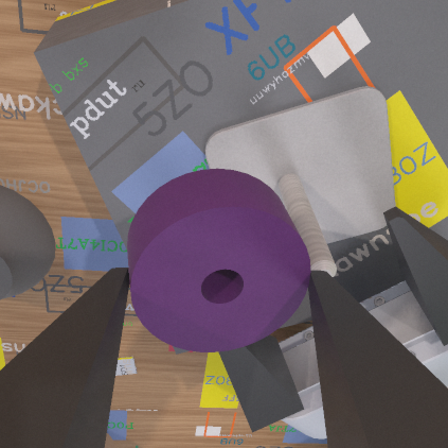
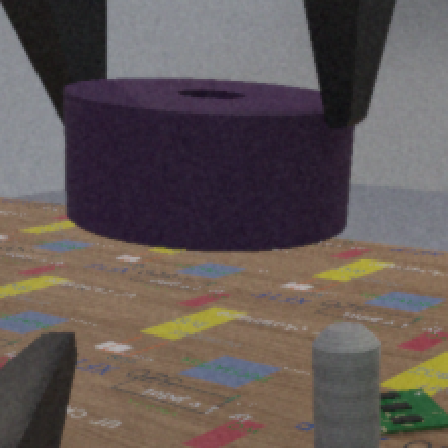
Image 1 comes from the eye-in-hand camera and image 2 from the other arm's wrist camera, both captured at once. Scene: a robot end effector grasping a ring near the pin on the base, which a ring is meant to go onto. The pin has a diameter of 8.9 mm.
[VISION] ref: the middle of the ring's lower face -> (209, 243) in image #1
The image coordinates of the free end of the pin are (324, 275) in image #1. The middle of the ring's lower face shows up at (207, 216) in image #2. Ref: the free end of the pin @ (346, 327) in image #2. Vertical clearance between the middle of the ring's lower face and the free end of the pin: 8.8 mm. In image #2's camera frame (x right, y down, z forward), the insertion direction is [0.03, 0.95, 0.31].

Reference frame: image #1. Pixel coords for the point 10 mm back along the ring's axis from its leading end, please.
(216, 265)
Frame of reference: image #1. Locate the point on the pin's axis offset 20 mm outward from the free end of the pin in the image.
(340, 319)
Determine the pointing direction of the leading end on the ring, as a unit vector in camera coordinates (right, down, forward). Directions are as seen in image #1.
[-0.16, -0.61, 0.78]
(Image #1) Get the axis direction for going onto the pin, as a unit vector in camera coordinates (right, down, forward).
[-0.06, -0.62, 0.79]
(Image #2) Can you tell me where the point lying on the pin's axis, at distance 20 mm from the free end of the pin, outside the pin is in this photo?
(344, 171)
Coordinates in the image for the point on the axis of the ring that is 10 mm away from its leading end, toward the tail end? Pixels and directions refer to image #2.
(209, 153)
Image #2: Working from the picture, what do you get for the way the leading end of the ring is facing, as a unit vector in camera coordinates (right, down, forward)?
[-0.06, 0.93, 0.36]
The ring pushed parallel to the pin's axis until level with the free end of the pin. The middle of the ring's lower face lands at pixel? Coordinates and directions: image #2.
(210, 270)
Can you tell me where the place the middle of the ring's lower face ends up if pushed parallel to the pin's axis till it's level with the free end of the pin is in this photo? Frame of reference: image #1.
(207, 226)
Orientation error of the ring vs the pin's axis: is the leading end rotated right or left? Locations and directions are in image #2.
left
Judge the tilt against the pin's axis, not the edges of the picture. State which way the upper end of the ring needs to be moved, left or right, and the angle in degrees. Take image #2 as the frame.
Left, 5 degrees
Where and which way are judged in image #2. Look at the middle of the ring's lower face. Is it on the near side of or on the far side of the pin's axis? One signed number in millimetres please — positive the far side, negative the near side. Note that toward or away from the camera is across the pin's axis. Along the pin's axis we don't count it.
36
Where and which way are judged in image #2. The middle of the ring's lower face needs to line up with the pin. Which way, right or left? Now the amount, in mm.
19 mm right
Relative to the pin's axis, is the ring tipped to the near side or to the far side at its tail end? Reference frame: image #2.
near side
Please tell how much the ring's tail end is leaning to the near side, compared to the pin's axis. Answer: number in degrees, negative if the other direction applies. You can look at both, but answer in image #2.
3
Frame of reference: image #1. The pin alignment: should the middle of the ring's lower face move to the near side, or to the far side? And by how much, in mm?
28 mm to the far side
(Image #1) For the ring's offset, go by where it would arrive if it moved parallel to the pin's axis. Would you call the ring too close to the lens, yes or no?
Yes
